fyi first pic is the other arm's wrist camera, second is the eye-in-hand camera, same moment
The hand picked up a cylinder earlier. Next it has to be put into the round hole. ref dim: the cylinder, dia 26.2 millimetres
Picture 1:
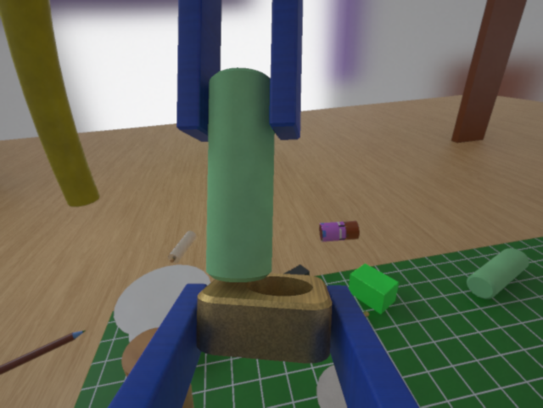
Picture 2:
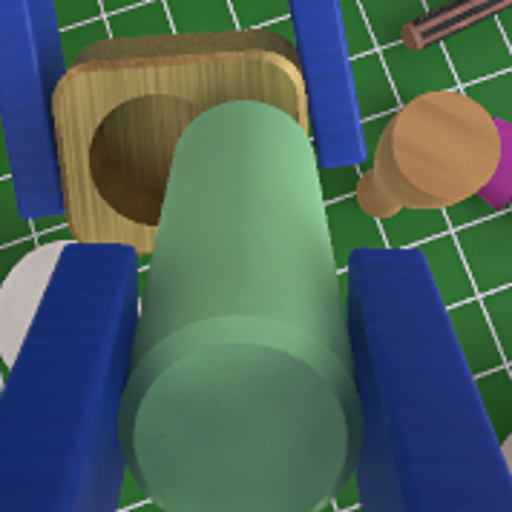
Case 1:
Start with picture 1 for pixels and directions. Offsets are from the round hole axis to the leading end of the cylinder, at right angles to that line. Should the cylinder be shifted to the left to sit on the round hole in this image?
No
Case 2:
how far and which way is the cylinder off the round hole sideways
15.9 mm left
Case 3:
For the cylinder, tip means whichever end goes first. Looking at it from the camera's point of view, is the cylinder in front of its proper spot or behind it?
behind
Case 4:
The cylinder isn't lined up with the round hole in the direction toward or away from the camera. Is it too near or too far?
Too far
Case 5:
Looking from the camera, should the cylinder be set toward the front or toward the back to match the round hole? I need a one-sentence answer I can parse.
It should be set toward the front.
